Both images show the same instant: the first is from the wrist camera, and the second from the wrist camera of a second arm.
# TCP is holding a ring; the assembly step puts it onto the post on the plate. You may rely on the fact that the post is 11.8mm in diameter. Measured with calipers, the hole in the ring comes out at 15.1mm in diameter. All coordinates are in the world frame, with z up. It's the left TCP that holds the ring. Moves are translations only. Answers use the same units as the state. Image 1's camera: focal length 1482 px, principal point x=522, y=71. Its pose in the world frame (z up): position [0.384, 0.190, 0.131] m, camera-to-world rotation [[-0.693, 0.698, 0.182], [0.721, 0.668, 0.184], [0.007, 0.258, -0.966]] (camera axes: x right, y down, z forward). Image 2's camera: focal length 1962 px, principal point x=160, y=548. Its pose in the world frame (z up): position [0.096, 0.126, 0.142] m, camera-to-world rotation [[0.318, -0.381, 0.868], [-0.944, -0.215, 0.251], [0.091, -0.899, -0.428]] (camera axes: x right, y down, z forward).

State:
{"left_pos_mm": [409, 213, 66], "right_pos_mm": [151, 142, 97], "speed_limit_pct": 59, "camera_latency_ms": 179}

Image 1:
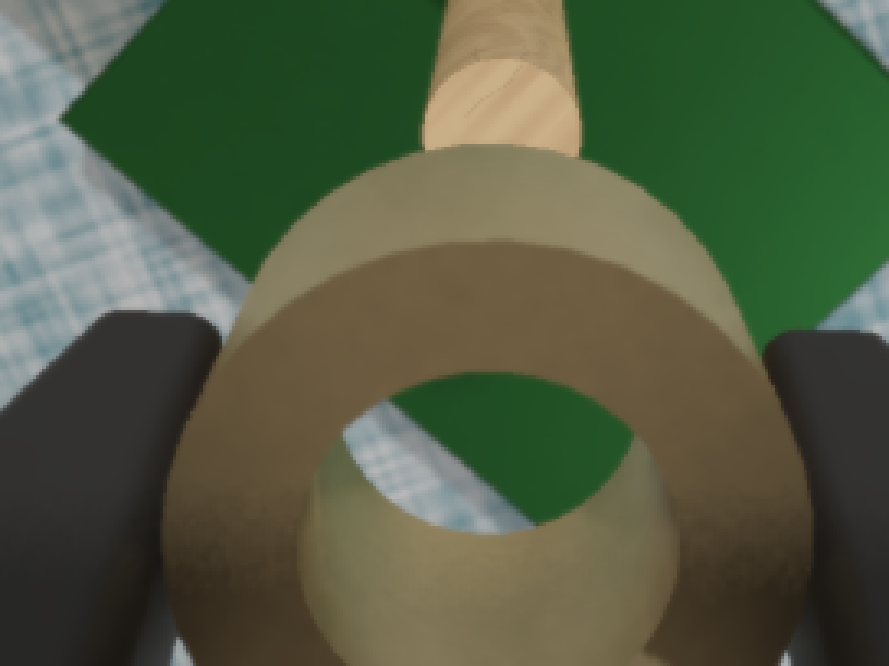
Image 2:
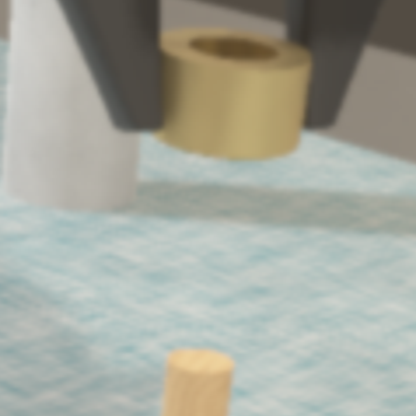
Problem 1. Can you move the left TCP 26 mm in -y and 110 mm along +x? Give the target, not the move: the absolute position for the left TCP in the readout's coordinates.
[519, 187, 66]
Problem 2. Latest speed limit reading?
59%
